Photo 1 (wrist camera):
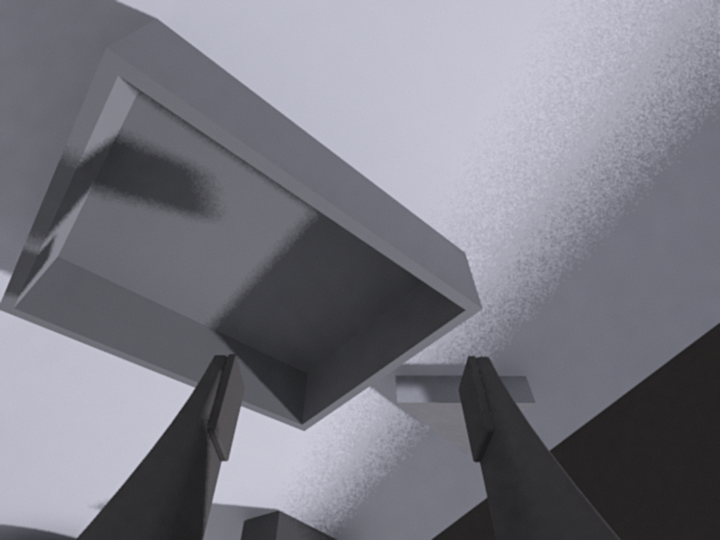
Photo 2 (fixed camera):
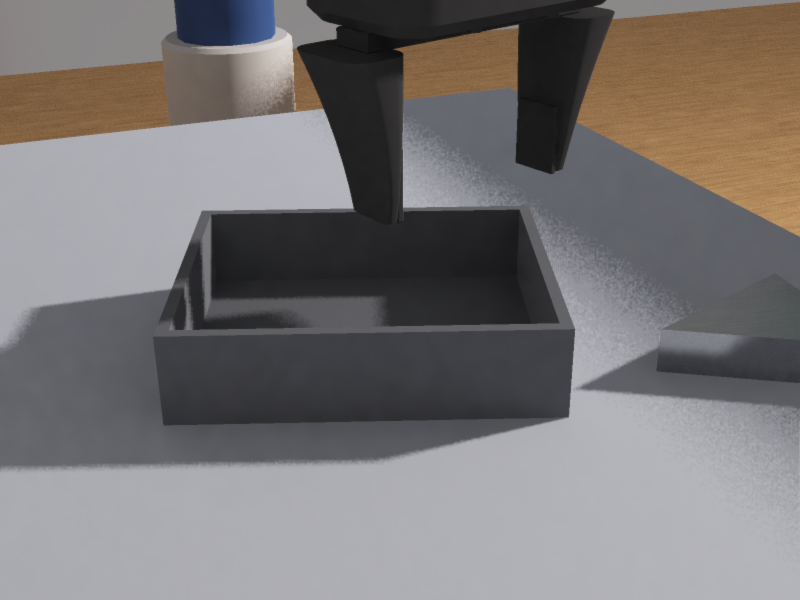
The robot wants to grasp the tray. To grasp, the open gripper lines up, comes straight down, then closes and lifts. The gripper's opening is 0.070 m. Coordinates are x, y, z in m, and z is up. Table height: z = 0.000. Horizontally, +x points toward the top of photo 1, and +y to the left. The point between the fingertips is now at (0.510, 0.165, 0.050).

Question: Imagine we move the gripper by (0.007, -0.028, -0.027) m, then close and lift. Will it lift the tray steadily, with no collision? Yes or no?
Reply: Yes

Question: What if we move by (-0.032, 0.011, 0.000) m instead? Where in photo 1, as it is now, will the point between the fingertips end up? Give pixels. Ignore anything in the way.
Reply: (323, 425)
